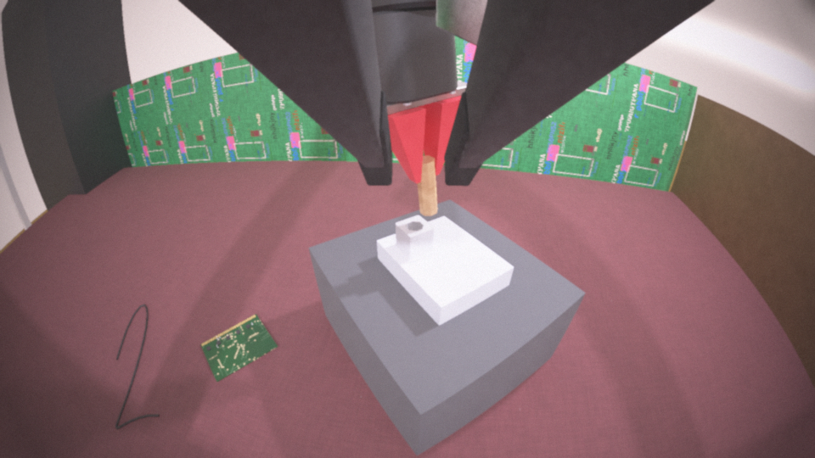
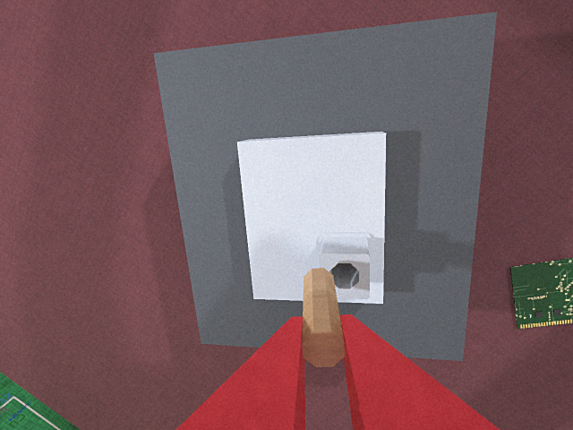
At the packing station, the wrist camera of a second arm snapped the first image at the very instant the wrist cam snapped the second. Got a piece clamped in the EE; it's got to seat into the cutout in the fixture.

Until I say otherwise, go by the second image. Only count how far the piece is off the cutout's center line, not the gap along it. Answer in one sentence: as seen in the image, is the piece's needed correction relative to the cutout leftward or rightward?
Its needed correction is rightward.

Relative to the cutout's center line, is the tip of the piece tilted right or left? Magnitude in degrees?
7° left

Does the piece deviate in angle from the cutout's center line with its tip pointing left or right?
left

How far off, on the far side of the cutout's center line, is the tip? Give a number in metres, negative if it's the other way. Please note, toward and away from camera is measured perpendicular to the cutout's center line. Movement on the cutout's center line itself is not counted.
-0.0019

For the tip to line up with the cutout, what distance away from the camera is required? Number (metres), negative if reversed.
0.0019

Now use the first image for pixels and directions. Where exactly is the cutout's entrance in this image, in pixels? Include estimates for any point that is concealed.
(414, 225)

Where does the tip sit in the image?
(428, 211)

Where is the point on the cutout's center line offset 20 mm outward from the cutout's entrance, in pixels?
(415, 203)

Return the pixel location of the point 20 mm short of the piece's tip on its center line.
(427, 188)

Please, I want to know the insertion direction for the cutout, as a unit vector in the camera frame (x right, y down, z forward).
[0.00, 0.83, 0.56]

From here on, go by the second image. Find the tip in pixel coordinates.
(318, 281)

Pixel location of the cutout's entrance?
(344, 276)

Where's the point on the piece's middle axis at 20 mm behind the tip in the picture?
(320, 306)

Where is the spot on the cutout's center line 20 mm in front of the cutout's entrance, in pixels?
(343, 299)

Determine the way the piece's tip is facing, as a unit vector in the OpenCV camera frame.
[0.06, -0.28, 0.96]

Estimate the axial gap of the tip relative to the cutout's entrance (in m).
0.0114

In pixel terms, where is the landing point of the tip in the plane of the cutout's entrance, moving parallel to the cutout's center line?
(320, 269)

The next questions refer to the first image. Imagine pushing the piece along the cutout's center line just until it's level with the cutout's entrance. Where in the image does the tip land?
(428, 223)
